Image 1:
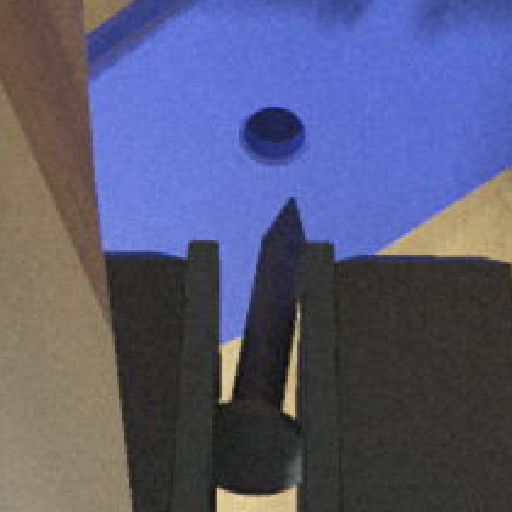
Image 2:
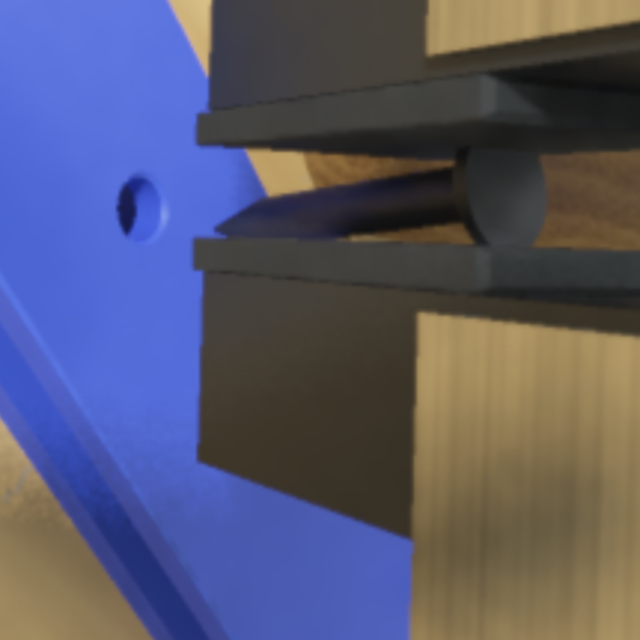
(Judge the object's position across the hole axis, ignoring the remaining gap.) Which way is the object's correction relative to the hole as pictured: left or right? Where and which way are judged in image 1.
Left

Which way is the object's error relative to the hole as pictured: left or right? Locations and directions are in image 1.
Right

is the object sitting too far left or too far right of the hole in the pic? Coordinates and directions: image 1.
too far right

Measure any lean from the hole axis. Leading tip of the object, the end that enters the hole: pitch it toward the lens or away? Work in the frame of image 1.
Away

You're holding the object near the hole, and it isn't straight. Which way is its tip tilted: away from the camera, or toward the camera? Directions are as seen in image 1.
toward

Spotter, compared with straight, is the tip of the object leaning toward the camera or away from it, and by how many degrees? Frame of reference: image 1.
Toward the camera, 7°

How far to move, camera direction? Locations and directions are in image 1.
0.8 mm toward the camera.

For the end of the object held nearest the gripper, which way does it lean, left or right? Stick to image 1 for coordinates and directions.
left

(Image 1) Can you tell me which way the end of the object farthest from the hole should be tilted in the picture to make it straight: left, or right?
Right

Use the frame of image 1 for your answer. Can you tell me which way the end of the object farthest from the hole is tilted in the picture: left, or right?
Left
